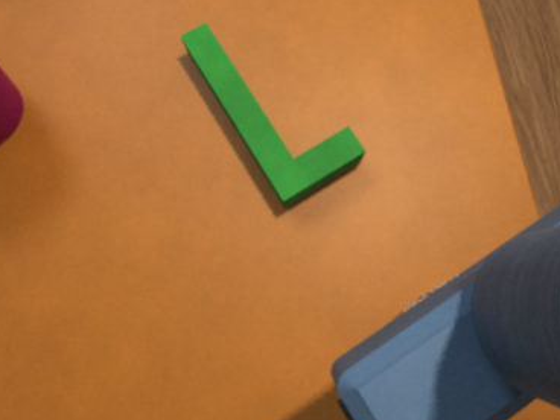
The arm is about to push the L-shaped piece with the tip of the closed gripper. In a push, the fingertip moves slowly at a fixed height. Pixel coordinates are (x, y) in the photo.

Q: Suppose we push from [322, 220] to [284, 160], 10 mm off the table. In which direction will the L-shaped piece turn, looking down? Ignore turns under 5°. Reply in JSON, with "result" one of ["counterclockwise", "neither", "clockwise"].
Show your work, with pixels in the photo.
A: In the photo, it goes mostly up.
The center of mass is at [264, 124].
The push's line passes through the center of mass.
Pushing up, through the center of mass, slides it with almost no turn.
Answer: {"result": "neither"}
